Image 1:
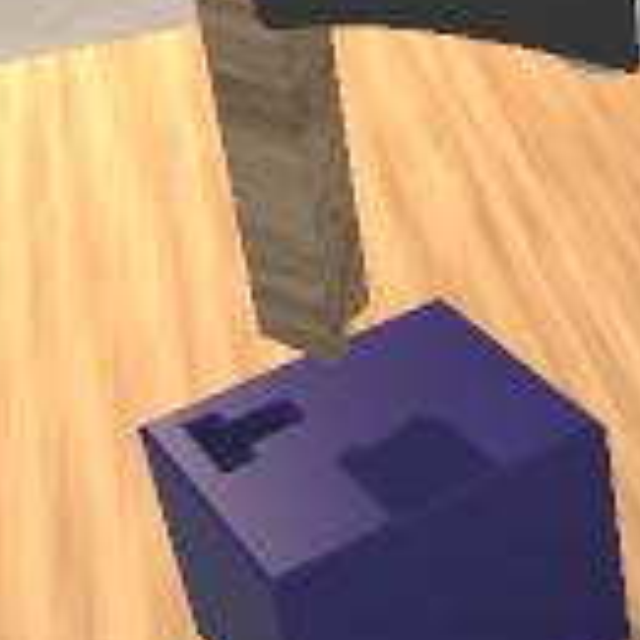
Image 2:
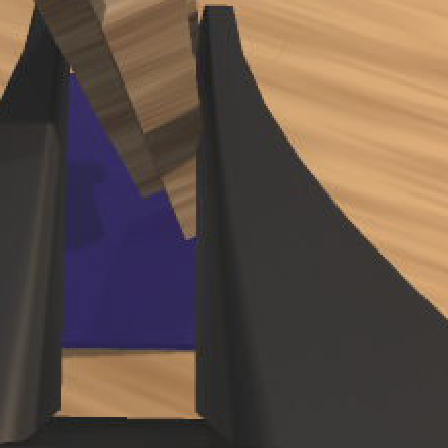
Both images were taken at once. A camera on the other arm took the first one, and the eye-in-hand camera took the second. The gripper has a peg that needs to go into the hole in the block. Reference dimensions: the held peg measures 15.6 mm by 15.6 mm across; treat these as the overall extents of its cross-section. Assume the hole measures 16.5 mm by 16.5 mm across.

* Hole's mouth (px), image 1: (249, 427)
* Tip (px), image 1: (326, 328)
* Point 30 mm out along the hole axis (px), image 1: (211, 273)
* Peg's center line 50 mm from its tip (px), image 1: (284, 67)
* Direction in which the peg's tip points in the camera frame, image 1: [0.05, 0.79, 0.61]
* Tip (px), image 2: (185, 198)
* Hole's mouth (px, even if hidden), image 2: (178, 133)
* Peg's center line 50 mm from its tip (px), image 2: (163, 123)
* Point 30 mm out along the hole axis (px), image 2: (188, 88)
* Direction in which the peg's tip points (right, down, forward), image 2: [0.13, 0.37, 0.92]
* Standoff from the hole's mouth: 11.9 mm
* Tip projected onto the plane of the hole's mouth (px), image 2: (181, 209)
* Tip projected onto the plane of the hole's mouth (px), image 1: (339, 386)
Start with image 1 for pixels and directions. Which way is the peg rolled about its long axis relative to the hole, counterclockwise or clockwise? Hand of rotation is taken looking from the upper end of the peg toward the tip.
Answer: Counterclockwise
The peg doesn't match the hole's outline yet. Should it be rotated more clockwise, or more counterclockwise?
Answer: It should be rotated more clockwise.
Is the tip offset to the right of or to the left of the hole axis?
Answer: Right
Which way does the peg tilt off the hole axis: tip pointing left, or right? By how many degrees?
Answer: Left, 2°
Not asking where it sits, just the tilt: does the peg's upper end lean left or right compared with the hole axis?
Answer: Right
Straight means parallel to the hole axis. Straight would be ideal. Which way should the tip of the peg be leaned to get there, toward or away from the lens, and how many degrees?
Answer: Toward the lens, 7°
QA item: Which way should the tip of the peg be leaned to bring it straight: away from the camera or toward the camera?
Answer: The tip should be leaned 7° toward the camera.
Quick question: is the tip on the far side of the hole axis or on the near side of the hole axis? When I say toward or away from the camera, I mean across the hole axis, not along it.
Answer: Far side
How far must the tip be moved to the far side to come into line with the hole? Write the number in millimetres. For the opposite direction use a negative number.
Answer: -5.9
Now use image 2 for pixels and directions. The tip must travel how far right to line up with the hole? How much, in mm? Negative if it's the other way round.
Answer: -0.2
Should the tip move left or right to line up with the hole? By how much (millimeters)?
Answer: Left, 0.2 mm
